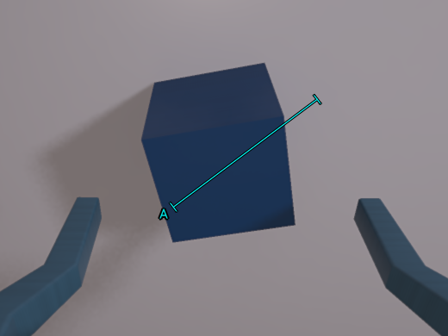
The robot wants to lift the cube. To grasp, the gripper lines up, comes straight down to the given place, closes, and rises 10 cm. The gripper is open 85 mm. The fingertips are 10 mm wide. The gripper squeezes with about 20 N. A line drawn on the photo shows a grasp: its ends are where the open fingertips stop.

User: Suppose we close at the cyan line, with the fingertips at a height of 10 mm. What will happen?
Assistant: It slips out as the fingers close.
